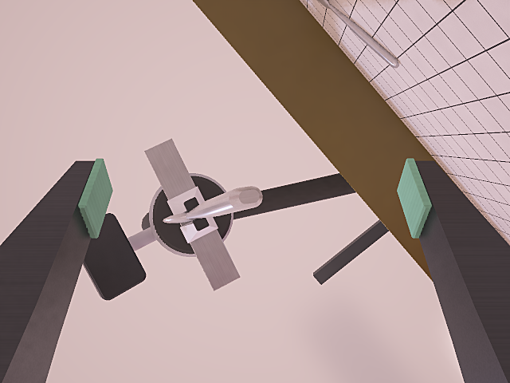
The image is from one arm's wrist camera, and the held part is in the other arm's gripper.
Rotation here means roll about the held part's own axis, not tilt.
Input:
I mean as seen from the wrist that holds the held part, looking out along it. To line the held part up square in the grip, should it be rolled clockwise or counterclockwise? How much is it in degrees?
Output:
clockwise, 17 degrees
